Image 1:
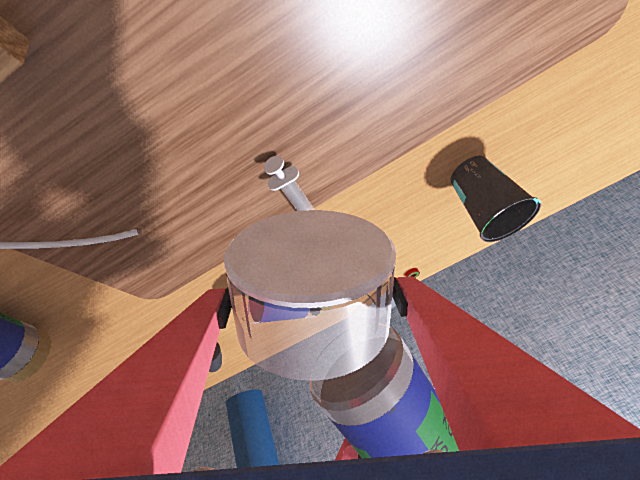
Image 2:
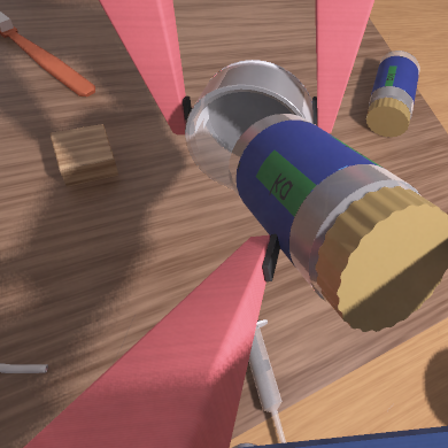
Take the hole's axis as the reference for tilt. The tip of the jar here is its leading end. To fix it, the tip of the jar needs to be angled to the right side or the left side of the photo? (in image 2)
It needs to be angled to the right side.
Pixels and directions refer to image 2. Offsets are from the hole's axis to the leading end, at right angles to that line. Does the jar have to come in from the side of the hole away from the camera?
No
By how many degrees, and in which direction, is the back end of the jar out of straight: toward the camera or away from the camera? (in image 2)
16°, toward the camera
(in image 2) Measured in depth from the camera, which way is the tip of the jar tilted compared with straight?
Away from the camera
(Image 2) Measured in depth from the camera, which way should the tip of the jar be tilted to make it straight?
Toward the camera
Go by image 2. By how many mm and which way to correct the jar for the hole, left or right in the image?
14 mm left
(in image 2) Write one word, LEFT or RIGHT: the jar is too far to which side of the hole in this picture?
RIGHT
